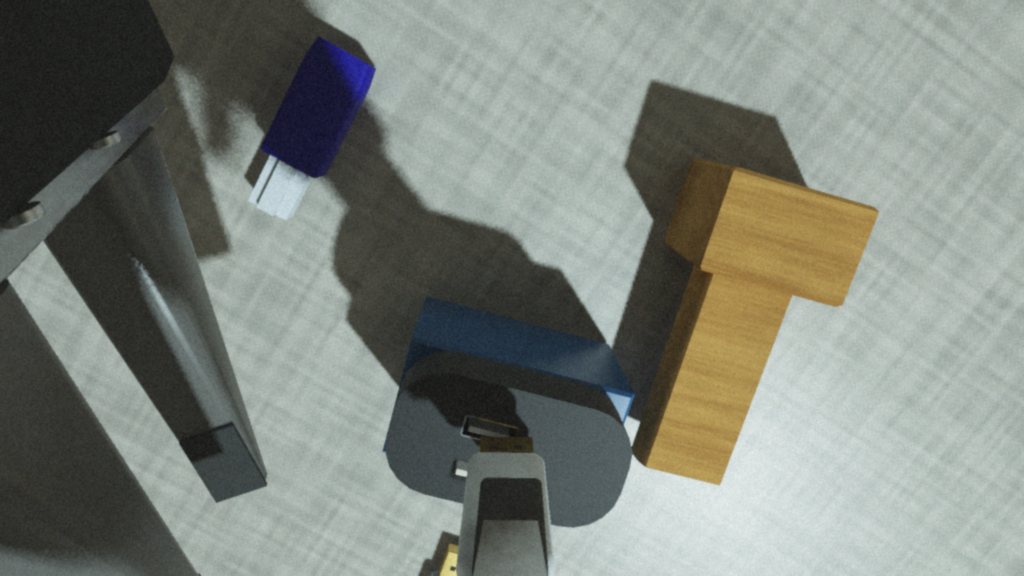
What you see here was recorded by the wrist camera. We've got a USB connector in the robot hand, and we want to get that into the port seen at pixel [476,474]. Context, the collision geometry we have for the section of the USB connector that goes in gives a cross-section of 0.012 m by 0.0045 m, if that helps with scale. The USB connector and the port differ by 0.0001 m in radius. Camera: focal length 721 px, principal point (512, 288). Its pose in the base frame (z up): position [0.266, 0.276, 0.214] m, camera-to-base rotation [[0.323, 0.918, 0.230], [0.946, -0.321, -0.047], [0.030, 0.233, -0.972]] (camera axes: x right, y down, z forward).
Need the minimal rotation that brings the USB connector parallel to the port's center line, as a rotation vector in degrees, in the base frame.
[-1, 1, 0]

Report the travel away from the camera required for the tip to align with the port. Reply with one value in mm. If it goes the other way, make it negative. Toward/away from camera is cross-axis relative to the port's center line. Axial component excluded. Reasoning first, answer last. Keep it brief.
Tip at (506, 445), port at (476, 474)
Gap along the axis ≈ 1.9 mm
Pushed straight in, it lands at (506, 441)
Its miss has a component of 32.6 px toward the camera
Scale that way ≈ 3.92 px/mm
Offset = 32.6 / 3.92 = 8.3 mm
So: 8.3

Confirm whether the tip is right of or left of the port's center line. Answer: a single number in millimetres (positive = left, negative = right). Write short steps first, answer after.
Tip at (506, 445), port at (476, 474)
Gap along the axis ≈ 1.9 mm
Pushed straight in, it lands at (506, 441)
Its miss has a component of 29.5 px right
Scale that way ≈ 4.28 px/mm
Offset = 29.5 / 4.28 = 6.9 mm
So: -6.9

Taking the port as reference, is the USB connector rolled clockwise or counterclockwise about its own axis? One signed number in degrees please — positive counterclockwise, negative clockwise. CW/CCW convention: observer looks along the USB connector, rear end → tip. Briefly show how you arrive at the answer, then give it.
Across its tip, its midline runs from (480, 445) to (532, 445)
Matched to the port, that would run from (481, 438) to (531, 451)
So it's rolled about 15° counterclockwise
So: 15

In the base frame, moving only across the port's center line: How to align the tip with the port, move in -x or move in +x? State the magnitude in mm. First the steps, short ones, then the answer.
Move right ≈ -6.9 mm, along [0.32, 0.95, 0.00]
Move away from the camera ≈ 8.3 mm, along [0.95, -0.32, 0.00]
x: -6.9 × 0.32 + 8.3 × 0.95 = 5.7 mm
So: 5.7 mm +x

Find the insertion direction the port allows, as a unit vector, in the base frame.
[0.00, 0.00, -1.00]

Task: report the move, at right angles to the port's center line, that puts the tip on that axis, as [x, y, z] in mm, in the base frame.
[5.6, -9.2, 0.0]

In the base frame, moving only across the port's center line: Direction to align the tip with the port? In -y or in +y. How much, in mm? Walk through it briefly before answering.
Move right ≈ -6.9 mm, along [0.32, 0.95, 0.00]
Move away from the camera ≈ 8.3 mm, along [0.95, -0.32, 0.00]
y: -6.9 × 0.95 + 8.3 × -0.32 = -9.2 mm
So: 9.2 mm -y

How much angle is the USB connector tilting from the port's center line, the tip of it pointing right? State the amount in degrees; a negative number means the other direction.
1

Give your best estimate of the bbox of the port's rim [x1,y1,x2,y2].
[449, 459, 504, 489]

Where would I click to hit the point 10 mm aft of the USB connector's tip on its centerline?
(506, 465)

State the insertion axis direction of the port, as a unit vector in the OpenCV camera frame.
[-0.03, -0.23, 0.97]

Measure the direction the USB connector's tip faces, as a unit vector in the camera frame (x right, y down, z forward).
[0.00, -0.23, 0.97]
